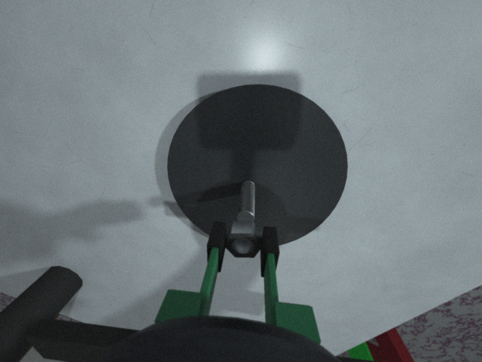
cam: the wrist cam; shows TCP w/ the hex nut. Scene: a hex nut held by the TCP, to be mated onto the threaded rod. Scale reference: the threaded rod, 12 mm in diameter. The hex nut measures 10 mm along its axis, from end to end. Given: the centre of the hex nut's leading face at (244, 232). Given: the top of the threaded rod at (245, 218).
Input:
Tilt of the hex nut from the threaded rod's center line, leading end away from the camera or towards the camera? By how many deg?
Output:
3.0° towards
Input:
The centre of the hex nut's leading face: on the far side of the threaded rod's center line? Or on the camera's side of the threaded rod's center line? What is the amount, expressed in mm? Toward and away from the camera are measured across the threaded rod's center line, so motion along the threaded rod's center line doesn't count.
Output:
1 mm to the far side
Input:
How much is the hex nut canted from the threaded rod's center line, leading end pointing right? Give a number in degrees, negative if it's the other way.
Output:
1.6
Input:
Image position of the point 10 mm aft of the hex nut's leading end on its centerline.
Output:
(242, 245)
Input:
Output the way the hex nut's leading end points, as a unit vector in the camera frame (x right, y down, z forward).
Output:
[0.12, -0.50, 0.86]
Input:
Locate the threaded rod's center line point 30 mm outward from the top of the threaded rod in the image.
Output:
(242, 254)
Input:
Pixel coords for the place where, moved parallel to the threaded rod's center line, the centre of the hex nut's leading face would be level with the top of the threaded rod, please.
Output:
(245, 219)
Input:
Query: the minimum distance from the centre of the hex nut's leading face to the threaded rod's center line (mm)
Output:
1
